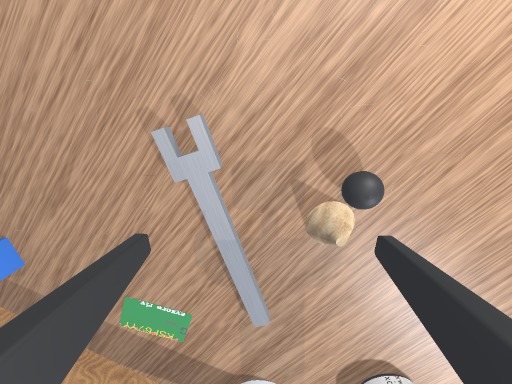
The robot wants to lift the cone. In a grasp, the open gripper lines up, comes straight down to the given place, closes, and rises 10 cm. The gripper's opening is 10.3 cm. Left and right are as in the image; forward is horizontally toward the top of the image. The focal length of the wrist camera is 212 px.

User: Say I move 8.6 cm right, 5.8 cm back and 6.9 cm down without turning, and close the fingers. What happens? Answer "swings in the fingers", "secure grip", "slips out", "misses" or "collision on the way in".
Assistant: misses
